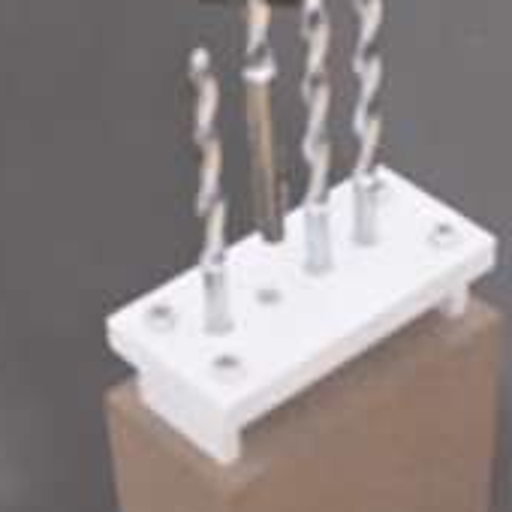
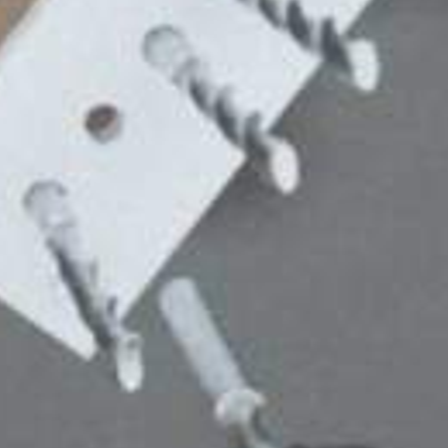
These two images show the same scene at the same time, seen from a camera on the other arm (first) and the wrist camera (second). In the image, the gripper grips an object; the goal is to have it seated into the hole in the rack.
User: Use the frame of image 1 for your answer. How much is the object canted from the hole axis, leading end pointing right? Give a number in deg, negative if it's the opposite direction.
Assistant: +2
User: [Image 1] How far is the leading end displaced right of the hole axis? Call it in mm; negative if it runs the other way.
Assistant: +1.0
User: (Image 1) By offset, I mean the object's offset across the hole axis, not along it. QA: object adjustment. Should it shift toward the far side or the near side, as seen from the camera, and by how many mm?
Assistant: Far side, 12.0 mm
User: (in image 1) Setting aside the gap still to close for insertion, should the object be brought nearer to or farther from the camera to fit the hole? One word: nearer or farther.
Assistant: farther
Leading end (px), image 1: (274, 239)
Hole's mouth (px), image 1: (269, 295)
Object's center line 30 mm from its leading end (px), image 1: (257, 49)
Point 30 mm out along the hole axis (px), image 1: (261, 128)
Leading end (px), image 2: (180, 297)
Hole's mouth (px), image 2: (104, 124)
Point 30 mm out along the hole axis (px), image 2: (165, 209)
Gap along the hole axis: 20.2 mm
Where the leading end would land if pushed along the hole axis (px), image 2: (138, 232)
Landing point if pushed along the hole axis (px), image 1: (278, 349)
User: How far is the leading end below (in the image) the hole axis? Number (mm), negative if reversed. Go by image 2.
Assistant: +11.5
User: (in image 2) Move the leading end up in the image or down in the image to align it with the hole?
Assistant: Up
